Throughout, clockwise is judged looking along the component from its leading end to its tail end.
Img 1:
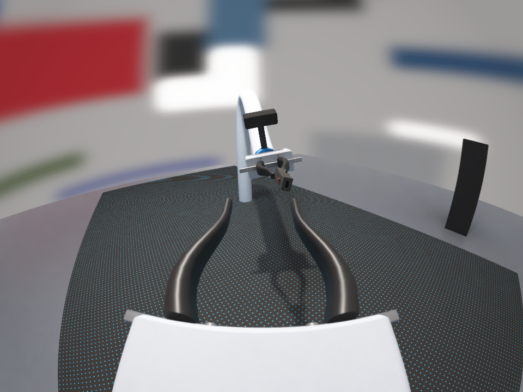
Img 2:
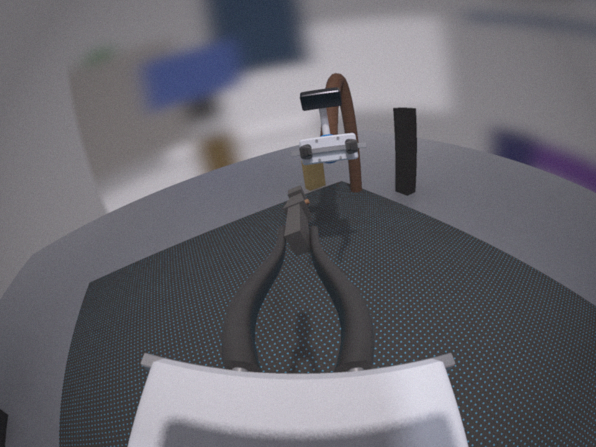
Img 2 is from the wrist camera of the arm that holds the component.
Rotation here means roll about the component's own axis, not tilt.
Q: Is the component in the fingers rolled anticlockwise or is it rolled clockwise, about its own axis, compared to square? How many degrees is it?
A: clockwise, 24 deg
